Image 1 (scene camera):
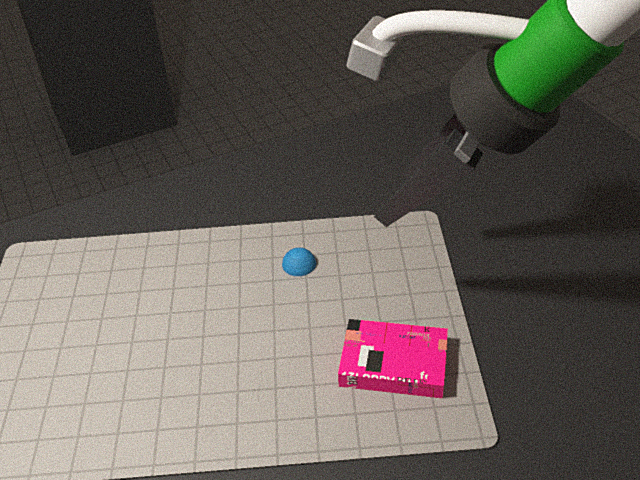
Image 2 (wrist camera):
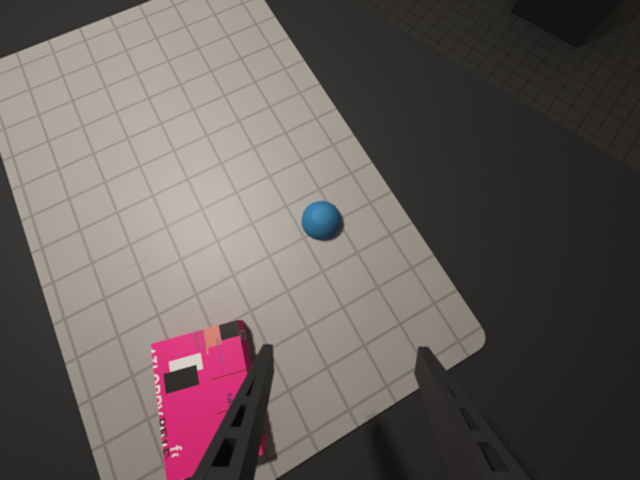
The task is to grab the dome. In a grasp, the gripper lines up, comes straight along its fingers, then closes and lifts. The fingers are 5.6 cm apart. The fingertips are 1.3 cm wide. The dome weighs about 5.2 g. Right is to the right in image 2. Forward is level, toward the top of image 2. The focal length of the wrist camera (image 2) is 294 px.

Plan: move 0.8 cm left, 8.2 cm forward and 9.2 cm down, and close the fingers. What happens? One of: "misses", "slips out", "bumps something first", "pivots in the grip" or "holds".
slips out

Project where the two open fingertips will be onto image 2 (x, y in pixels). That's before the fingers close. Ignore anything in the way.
(286, 228) and (359, 229)

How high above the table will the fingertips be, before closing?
0.9 cm
